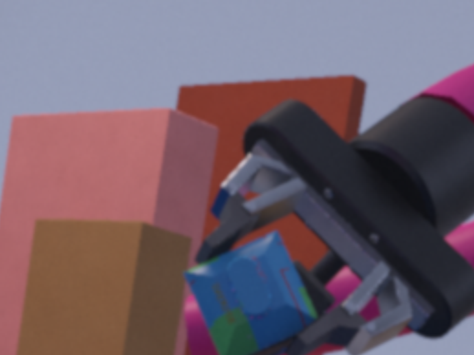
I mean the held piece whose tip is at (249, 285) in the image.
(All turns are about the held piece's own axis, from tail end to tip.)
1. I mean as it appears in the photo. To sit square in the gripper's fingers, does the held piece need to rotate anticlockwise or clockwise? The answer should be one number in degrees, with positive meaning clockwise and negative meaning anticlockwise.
-19

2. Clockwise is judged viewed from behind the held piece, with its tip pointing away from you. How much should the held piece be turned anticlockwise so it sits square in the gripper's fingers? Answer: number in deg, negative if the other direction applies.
-19

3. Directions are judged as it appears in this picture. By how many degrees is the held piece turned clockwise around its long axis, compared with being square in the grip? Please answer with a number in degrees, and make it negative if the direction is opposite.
19
